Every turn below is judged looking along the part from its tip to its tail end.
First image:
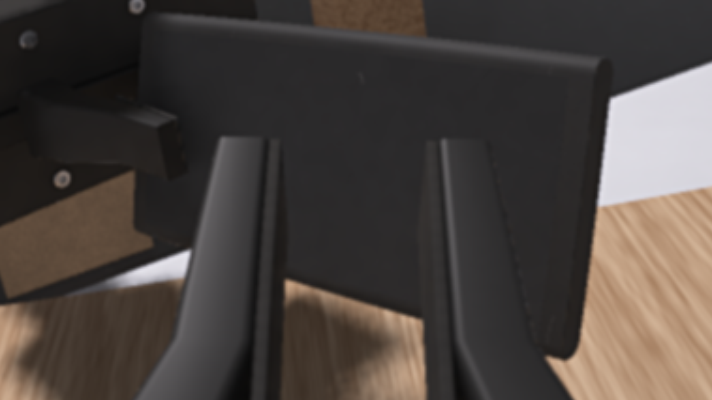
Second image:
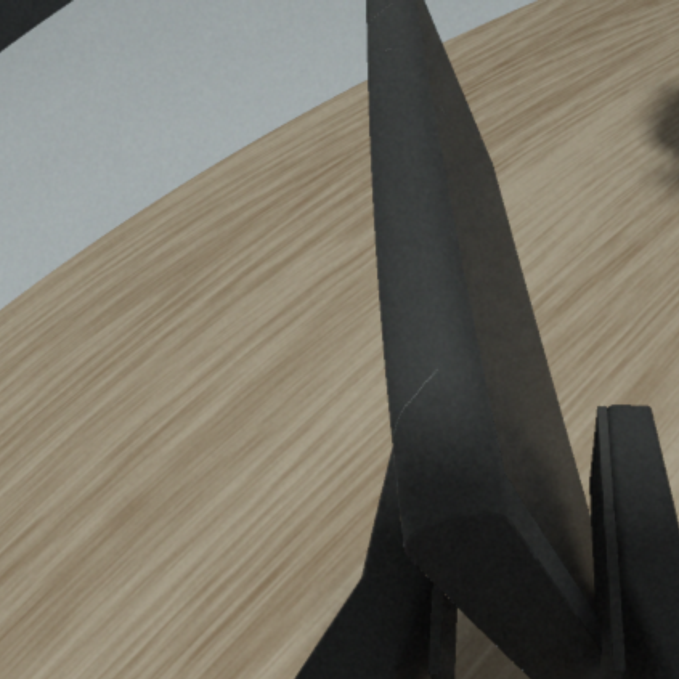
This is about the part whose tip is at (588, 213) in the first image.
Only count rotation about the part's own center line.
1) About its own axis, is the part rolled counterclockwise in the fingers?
no
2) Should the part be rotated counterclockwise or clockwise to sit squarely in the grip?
counterclockwise
